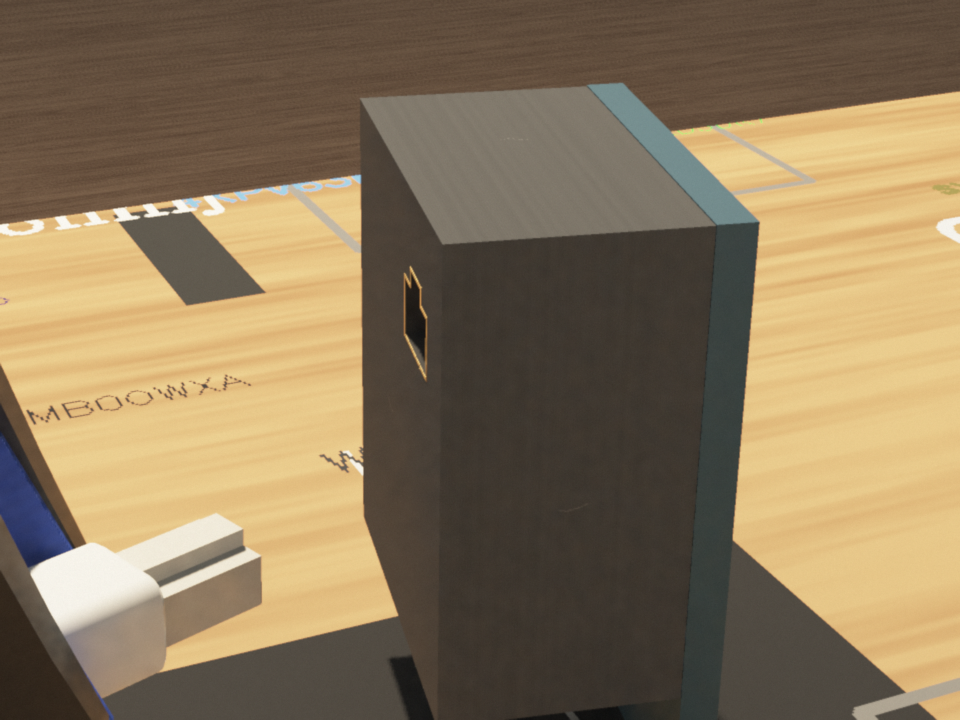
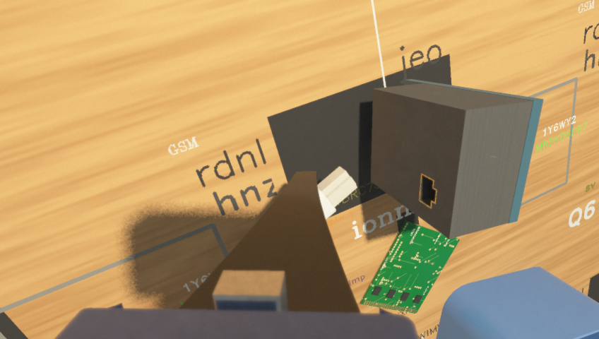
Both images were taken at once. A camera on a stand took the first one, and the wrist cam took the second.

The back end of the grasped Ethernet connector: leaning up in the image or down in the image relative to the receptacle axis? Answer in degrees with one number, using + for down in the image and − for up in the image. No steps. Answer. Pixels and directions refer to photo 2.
29

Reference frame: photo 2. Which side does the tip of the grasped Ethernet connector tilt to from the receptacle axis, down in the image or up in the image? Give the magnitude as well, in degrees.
29° up

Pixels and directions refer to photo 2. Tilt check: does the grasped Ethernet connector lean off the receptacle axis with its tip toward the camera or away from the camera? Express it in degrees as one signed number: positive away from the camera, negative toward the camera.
-15

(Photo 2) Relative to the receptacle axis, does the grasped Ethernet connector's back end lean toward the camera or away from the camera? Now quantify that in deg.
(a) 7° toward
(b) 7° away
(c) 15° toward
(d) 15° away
d

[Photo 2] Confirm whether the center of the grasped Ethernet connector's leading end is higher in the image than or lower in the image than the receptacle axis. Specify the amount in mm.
13 mm higher

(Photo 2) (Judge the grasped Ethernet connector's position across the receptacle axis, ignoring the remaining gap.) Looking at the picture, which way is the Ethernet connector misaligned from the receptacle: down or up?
Up

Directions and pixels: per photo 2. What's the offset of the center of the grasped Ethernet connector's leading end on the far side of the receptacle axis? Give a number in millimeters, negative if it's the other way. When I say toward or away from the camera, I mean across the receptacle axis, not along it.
25

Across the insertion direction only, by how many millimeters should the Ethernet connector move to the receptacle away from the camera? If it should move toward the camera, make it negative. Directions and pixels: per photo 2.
-25 mm
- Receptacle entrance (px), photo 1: [415, 326]
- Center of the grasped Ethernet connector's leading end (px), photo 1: [231, 560]
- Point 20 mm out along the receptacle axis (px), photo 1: [242, 339]
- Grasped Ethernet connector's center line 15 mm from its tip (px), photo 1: [128, 605]
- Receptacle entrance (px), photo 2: [426, 190]
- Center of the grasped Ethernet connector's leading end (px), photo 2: [348, 176]
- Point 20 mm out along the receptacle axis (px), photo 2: [384, 199]
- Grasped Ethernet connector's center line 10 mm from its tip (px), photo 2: [332, 190]
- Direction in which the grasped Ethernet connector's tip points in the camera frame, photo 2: [0.76, -0.64, 0.06]
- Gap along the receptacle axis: 22 mm
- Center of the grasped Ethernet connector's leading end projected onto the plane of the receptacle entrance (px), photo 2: [388, 169]
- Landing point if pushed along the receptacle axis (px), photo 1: [415, 542]

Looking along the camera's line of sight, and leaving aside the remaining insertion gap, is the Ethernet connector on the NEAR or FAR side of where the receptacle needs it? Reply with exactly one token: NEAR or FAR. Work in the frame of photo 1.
FAR

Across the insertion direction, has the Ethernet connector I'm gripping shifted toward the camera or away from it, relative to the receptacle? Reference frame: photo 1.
It has shifted away from the camera.
